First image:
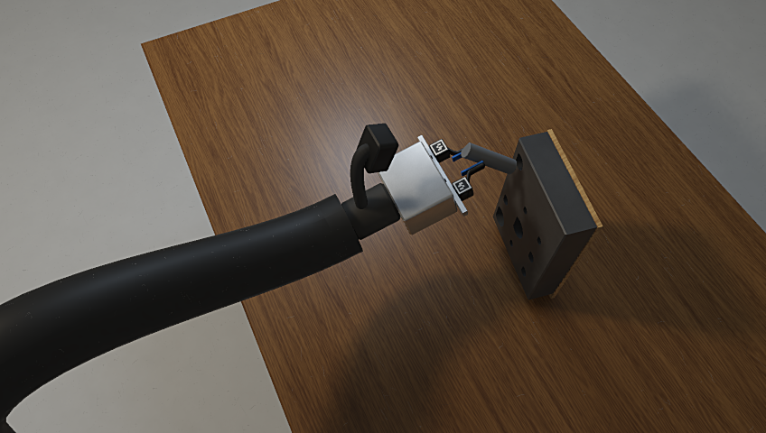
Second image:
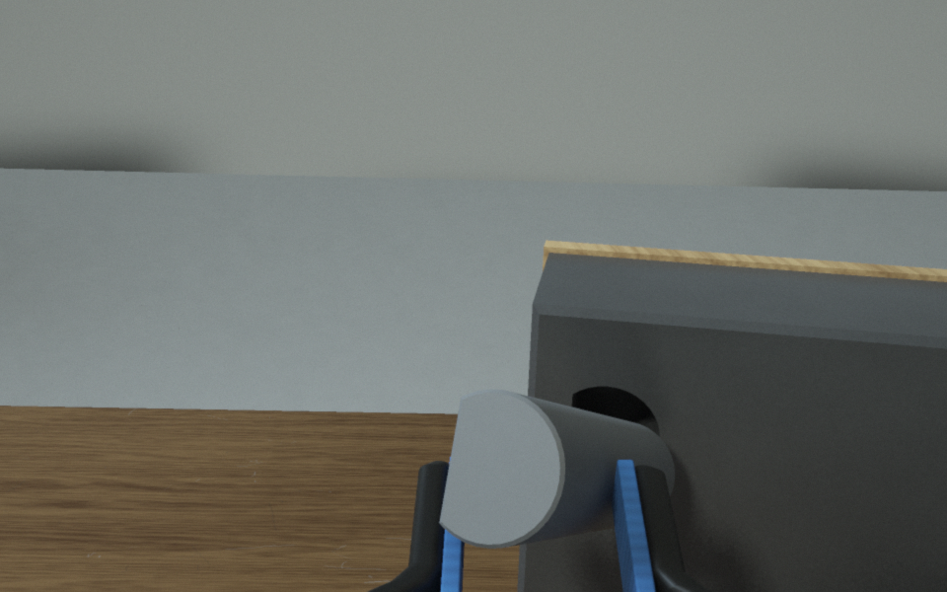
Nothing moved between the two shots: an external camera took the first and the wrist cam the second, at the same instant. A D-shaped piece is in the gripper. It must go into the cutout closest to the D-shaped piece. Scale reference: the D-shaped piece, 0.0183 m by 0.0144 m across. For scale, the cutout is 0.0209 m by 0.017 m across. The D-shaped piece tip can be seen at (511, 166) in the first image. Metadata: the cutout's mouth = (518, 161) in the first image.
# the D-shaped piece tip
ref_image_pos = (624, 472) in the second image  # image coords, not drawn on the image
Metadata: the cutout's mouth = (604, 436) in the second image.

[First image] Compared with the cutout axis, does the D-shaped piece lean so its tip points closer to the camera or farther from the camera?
Farther
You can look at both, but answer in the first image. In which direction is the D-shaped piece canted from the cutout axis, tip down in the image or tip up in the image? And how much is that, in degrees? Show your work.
Tip at (511, 166)
50 mm back along its center line: (476, 153)
If it were straight, that would be at (470, 176)
The difference has a component of 20.8 px up in the image
At about 0.89 px/mm, that's 20.8 / 0.89 = 23.4 mm
Its back end leans asin(23.4 / 50) = 28° that way, so its tip points down in the image
Answer: 28° down
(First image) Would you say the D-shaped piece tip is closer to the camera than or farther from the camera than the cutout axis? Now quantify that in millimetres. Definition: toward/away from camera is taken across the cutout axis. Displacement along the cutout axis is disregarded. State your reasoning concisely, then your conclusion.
The first image: tip at (511, 166), cutout at (518, 161)
The second image: tip at (624, 472), cutout at (604, 436)
Let g be the gap along the axis, d the offset away from the first image's camera, and s the offset downward in the first image
s ≈ 4.4 mm
In the first image it looks 9.0 mm out along the axis: 0.93 g + 0.37 d = 9.0
In the second image it looks 6.1 mm out along the axis: 0.46 g + 0.75 d + 0.47 s = 6.1
Solving: g = 10.0 mm, d = -0.7 mm
Answer: 0.7 mm closer
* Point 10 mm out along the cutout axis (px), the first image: (510, 163)
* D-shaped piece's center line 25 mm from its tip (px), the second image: (584, 471)
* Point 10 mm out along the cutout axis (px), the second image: (602, 462)
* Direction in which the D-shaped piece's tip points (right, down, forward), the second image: [0.39, 0.18, 0.90]
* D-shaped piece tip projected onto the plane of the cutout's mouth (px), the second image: (625, 446)
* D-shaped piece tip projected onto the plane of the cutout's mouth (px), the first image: (519, 165)
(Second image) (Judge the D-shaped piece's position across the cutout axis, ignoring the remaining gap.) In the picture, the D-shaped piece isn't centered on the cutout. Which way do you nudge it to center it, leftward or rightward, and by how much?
Leftward, 4.0 mm
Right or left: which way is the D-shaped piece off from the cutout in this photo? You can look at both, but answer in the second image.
It's off to the right.
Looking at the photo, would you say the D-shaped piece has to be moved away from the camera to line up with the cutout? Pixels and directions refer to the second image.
No
